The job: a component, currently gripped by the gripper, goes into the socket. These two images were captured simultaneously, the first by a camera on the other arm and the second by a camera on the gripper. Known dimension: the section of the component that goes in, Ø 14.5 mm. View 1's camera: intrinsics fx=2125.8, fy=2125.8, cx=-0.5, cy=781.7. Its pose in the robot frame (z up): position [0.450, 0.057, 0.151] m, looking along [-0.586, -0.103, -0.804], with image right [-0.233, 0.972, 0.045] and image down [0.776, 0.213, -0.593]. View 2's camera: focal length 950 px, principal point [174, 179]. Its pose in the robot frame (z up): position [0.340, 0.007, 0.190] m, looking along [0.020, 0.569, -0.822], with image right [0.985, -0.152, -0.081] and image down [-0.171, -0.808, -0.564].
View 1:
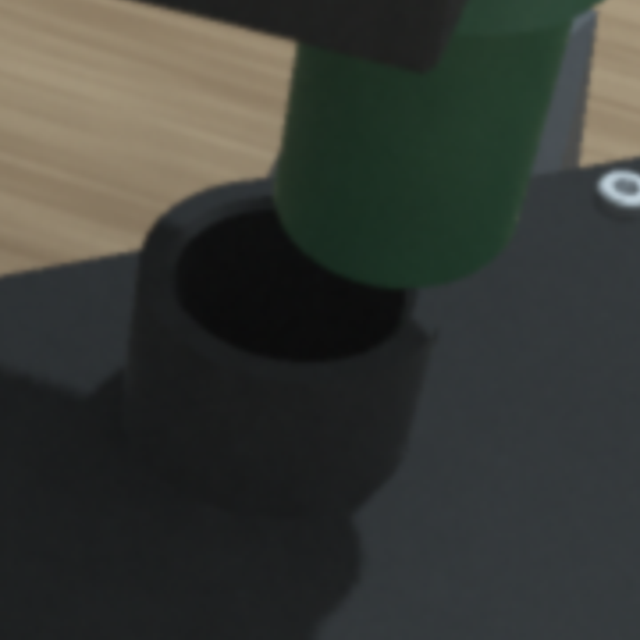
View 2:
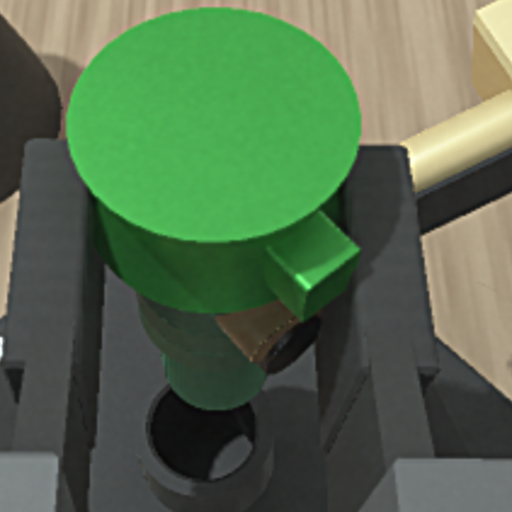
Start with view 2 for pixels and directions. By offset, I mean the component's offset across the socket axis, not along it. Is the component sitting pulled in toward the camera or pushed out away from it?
Pushed out away from the camera, 5 mm.
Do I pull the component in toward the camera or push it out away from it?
Pull it in toward the camera, 5 mm.
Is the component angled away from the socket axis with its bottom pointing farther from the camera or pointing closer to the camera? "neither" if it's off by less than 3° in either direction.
neither
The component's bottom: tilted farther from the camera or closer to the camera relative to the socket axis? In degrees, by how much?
Farther, 0.9°
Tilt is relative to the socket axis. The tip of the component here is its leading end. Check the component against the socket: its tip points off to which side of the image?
Left
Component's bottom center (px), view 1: [393, 208]
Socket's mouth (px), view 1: [292, 276]
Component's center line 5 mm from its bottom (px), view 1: [408, 140]
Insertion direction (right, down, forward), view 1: [-0.04, 0.59, 0.80]
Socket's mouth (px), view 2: [203, 425]
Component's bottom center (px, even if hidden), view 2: [216, 360]
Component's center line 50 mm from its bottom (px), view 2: [213, 144]
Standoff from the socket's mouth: 9 mm
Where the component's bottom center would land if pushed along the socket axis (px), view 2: [219, 386]
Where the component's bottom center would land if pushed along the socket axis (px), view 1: [365, 324]
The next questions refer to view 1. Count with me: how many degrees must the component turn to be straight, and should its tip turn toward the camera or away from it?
2.1 degrees, toward the camera.
